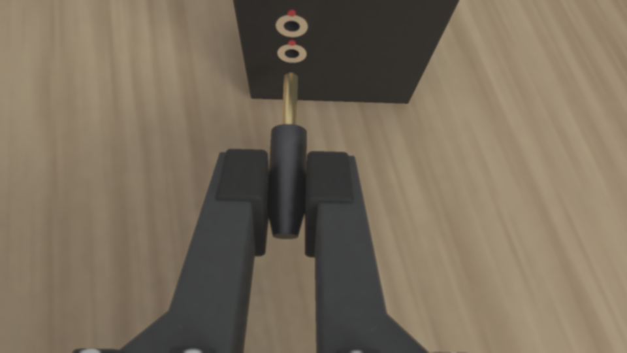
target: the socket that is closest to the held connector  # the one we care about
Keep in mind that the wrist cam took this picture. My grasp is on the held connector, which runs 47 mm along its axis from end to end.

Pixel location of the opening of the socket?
(292, 53)

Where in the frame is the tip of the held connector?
(291, 75)

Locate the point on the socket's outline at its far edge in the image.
(291, 58)

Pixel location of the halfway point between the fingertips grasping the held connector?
(287, 180)

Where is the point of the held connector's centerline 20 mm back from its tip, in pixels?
(288, 138)

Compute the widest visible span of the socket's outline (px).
15

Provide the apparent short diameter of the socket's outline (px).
9

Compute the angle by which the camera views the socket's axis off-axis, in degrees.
53

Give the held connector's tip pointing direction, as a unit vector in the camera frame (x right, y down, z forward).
[0.01, -0.94, 0.35]

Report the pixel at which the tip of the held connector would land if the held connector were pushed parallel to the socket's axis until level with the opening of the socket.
(291, 53)

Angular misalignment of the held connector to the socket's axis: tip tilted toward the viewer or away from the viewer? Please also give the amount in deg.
0 degrees
